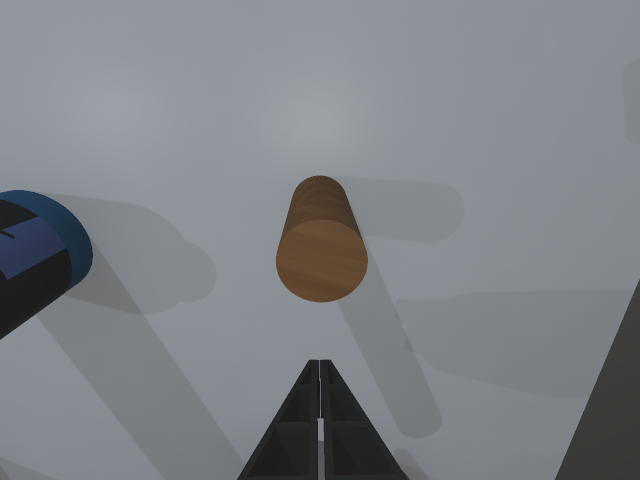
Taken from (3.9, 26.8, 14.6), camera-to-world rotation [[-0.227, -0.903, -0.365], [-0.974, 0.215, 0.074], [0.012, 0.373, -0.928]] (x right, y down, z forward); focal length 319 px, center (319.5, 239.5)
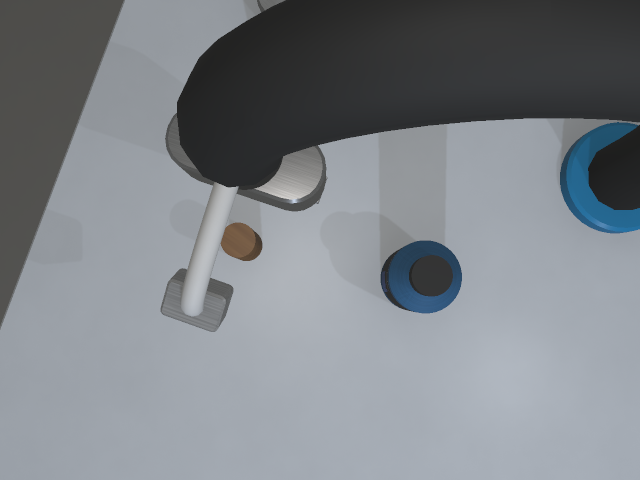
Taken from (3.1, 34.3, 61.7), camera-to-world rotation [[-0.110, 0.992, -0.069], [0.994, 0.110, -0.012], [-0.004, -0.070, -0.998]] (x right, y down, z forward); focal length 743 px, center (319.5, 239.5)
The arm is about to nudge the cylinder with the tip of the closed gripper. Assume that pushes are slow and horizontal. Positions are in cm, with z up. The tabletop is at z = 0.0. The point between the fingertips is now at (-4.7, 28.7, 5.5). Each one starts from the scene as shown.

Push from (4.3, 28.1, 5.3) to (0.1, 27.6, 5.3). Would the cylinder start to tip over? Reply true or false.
true

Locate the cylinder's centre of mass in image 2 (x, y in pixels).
(242, 242)

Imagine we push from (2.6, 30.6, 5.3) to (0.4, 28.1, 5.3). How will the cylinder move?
It starts to tip over.

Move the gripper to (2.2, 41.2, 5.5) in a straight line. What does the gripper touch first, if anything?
The bottle
